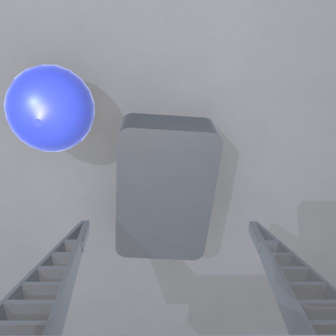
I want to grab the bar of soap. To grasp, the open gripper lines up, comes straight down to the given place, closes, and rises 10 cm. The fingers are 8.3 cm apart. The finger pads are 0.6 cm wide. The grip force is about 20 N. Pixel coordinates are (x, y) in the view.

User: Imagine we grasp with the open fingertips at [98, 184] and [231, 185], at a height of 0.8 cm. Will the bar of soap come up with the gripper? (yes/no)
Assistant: yes
